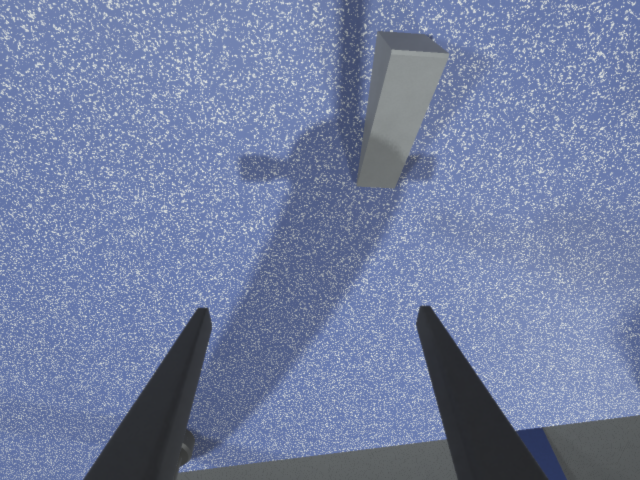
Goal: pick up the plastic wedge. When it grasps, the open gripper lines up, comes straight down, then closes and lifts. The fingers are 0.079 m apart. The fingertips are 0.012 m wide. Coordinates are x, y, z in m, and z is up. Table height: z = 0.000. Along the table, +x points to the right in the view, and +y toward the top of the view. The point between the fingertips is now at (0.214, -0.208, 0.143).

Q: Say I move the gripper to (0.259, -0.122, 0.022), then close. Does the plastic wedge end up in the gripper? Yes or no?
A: No
